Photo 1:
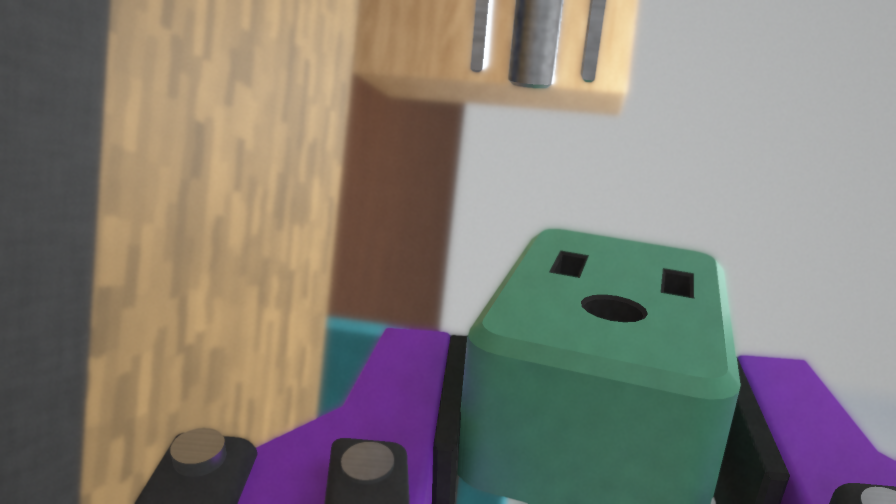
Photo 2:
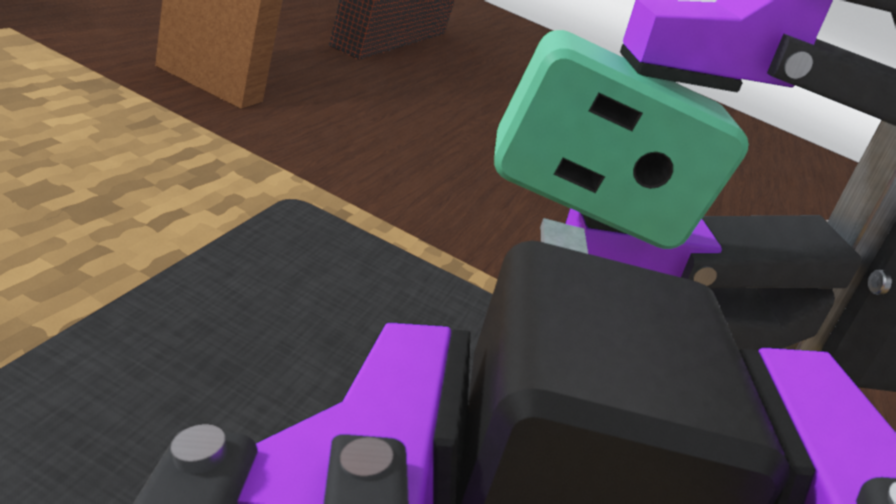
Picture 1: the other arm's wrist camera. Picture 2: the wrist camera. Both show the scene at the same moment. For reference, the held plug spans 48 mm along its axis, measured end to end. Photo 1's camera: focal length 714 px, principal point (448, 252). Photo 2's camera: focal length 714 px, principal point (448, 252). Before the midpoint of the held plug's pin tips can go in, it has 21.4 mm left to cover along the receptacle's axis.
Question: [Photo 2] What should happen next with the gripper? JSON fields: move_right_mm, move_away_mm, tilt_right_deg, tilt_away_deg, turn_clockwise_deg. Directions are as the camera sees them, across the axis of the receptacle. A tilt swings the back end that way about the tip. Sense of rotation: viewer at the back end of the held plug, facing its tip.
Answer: {"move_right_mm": 10.4, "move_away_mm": -8.3, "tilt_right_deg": 0, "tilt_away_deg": 0, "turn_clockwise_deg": 10}
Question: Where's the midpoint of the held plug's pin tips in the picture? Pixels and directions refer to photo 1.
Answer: (531, 80)
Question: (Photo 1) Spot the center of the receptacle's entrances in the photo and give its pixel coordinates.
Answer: (618, 288)
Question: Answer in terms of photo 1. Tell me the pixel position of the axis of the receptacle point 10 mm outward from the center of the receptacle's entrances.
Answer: (633, 202)
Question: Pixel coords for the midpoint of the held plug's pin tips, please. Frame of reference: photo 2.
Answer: (581, 270)
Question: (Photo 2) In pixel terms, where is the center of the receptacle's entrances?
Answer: (623, 156)
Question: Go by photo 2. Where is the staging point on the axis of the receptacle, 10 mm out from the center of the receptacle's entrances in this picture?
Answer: (630, 178)
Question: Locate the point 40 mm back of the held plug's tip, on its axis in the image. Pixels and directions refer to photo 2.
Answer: (606, 455)
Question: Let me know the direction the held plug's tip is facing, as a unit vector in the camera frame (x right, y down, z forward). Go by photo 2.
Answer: [0.10, -0.47, 0.88]
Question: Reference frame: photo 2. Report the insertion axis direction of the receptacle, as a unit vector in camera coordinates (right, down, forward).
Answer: [0.10, -0.47, 0.88]
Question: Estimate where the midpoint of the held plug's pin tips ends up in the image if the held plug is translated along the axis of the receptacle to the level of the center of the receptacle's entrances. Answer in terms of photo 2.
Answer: (573, 212)
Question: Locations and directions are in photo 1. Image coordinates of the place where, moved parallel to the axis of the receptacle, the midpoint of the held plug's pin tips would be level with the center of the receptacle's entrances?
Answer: (511, 260)
